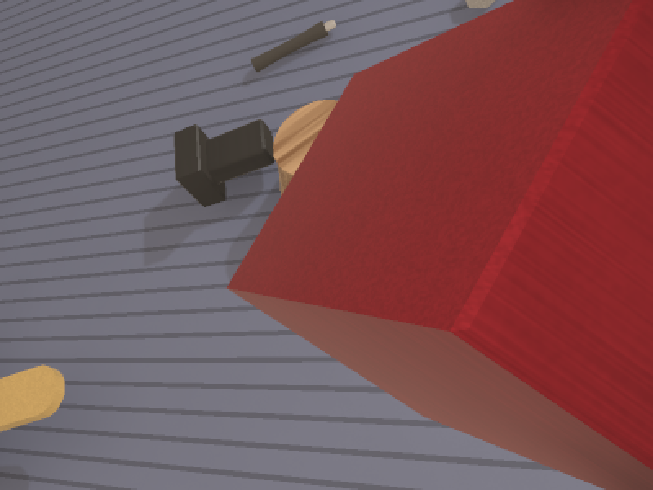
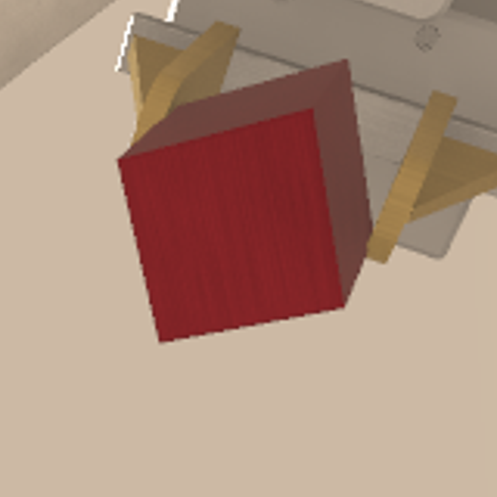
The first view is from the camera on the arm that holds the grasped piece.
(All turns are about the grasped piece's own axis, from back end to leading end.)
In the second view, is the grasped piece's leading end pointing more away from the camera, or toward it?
toward

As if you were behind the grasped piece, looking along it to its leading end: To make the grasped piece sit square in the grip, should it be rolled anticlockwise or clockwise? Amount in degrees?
anticlockwise, 32°

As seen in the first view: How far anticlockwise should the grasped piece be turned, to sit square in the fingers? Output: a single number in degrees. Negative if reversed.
32
